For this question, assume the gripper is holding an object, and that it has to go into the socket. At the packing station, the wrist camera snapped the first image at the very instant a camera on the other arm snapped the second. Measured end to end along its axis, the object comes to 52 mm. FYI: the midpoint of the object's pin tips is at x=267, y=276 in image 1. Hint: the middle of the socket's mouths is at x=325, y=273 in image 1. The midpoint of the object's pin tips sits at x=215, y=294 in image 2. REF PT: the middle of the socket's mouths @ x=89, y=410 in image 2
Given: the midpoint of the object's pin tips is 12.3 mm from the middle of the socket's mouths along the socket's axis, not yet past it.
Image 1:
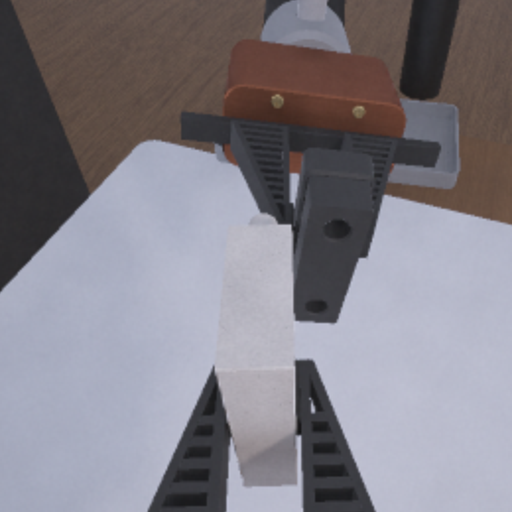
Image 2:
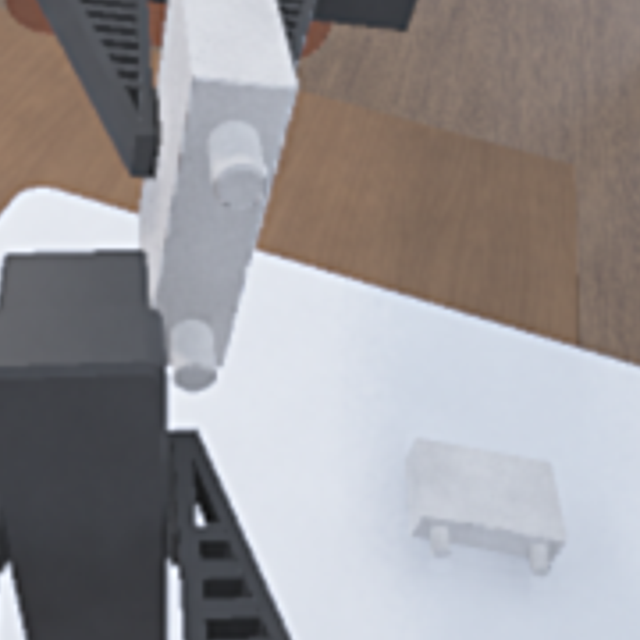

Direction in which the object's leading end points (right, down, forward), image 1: [-0.04, -0.79, 0.61]
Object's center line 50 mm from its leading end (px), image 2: x=194, y=110
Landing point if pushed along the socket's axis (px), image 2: x=222, y=349
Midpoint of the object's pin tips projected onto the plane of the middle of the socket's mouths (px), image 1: x=268, y=244

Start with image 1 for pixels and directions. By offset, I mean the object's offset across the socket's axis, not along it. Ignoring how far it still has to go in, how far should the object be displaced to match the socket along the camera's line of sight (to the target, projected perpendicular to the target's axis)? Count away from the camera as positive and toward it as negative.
+13.9 mm

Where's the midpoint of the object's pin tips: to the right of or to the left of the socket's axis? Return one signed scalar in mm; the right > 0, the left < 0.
-17.7

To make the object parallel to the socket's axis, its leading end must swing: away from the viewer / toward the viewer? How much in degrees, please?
Toward, 5 degrees

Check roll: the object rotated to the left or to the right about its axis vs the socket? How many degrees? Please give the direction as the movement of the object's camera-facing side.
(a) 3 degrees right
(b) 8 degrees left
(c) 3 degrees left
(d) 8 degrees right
b

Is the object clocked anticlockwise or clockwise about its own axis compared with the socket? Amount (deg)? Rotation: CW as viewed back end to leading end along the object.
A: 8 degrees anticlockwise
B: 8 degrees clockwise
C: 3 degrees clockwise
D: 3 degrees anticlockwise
A
